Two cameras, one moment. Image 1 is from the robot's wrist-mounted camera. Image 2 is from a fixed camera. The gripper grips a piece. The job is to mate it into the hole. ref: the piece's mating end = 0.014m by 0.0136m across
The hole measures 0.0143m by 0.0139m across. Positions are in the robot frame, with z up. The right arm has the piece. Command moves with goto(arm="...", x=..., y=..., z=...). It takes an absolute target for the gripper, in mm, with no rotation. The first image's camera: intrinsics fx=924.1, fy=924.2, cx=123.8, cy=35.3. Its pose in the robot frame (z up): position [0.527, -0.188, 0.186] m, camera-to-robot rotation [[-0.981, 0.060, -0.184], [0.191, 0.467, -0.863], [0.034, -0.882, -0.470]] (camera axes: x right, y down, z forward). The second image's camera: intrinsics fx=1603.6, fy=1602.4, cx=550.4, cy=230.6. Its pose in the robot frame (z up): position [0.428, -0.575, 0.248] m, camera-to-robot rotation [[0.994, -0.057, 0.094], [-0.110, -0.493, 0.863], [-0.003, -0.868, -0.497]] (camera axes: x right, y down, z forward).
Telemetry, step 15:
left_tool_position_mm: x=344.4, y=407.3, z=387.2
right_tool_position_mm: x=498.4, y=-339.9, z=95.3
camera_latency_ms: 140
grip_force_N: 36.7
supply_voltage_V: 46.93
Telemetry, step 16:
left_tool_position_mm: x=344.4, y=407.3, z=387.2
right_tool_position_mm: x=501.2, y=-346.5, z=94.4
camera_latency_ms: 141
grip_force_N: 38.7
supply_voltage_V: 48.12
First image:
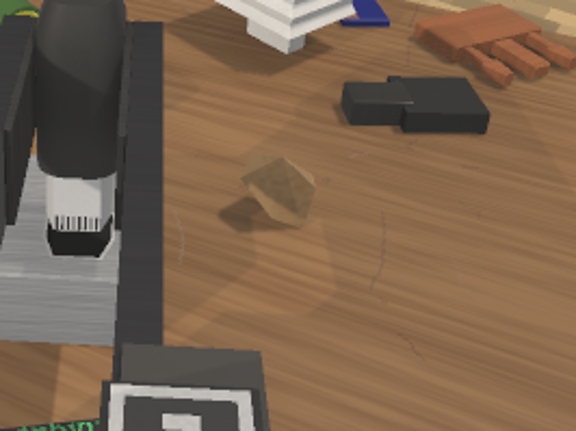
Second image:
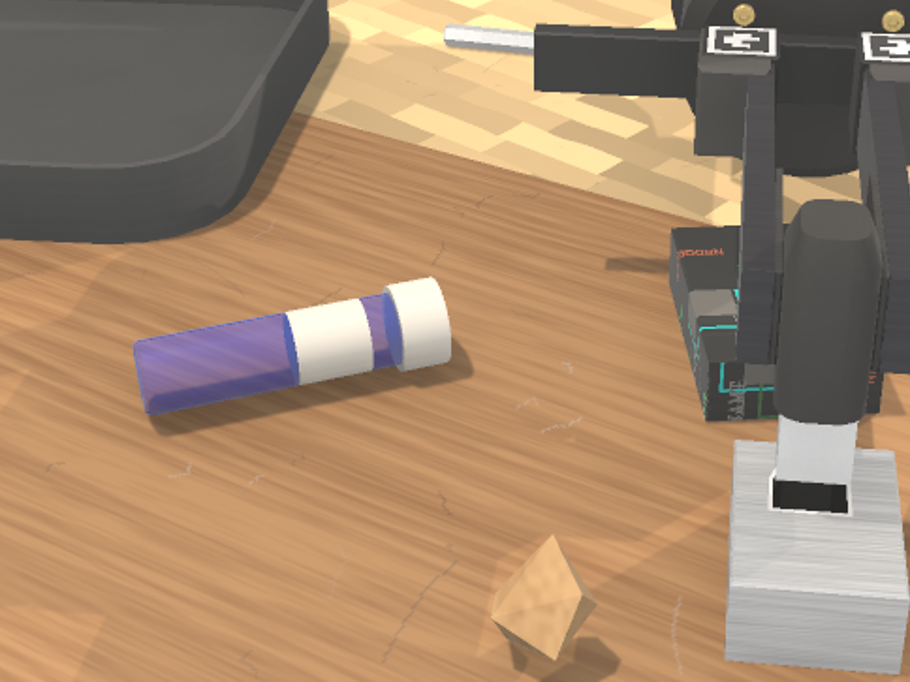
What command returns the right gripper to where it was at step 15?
goto(arm="right", x=498.4, y=-339.9, z=95.3)

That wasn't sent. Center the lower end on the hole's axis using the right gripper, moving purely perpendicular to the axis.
goto(arm="right", x=501.2, y=-346.5, z=94.4)
